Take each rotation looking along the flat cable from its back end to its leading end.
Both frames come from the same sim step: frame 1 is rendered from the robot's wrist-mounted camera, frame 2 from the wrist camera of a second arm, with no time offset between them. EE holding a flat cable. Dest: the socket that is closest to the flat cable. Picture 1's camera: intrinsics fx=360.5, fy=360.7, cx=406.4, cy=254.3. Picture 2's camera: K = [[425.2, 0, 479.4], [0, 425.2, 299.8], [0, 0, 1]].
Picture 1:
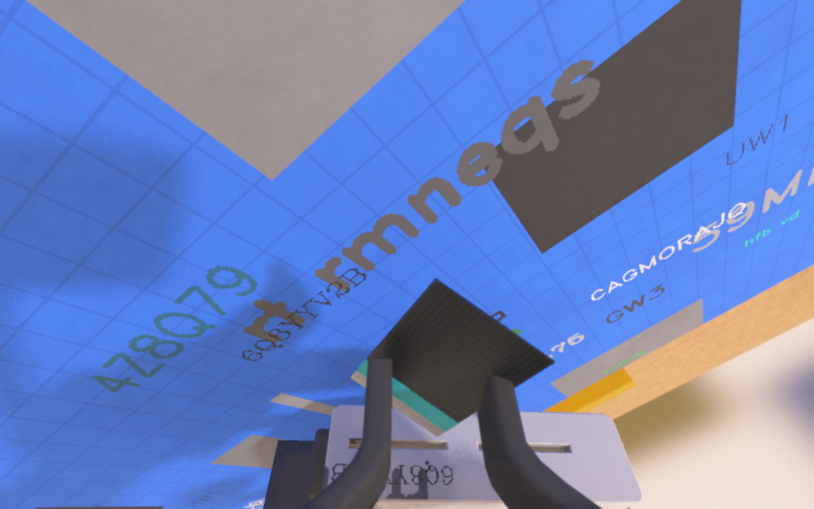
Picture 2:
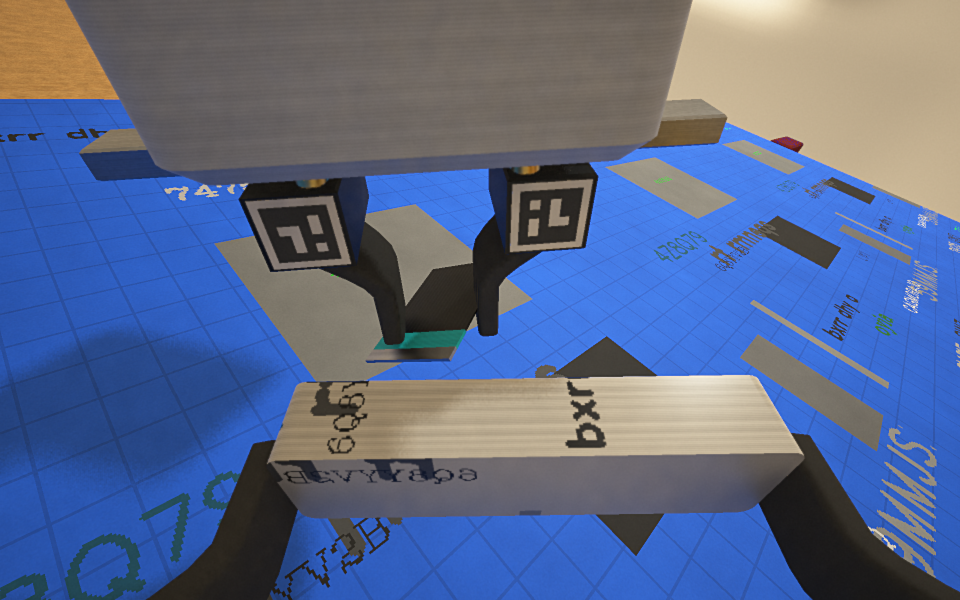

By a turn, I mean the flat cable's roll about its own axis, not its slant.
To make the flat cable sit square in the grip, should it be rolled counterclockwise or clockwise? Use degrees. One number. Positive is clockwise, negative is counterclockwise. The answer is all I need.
-23
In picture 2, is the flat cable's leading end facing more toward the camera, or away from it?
Toward
